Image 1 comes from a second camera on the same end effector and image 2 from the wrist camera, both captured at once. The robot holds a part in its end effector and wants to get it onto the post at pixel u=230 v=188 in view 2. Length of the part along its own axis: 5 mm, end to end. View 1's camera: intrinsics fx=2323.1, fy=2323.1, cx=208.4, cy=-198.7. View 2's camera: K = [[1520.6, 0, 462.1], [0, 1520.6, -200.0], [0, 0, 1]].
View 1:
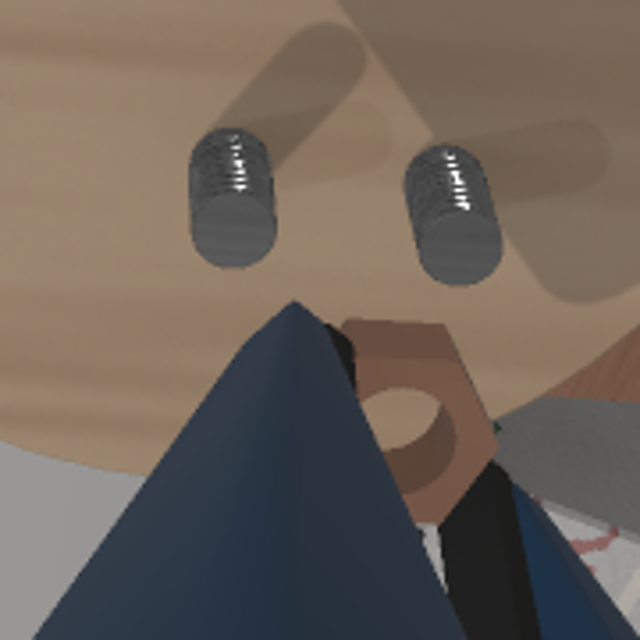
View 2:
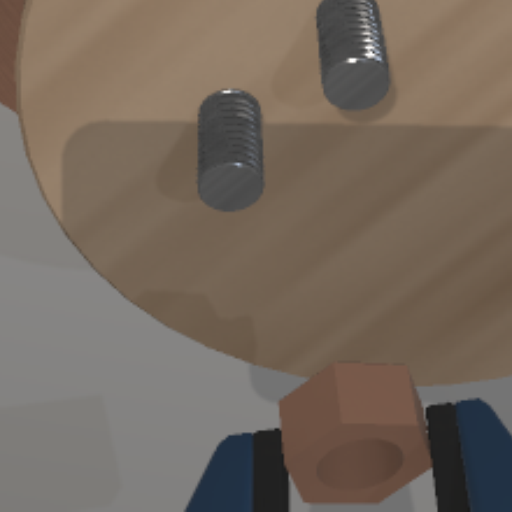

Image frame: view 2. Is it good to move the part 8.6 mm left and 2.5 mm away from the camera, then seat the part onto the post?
Not yet. Swing the part's back end 3 deg left and 6 deg toward the camera, pivoting on its leading end. Then make that move, and guide it straight on.
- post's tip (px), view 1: (461, 249)
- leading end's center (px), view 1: (385, 398)
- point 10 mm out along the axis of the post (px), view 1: (480, 327)
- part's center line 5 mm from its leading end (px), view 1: (398, 440)
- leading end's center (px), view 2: (351, 400)
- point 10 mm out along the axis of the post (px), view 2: (232, 275)
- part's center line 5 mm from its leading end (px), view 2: (360, 463)
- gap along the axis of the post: 25.6 mm
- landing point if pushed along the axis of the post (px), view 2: (328, 158)
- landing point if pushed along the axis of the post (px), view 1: (349, 186)
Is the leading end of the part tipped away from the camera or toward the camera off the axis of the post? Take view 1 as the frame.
away
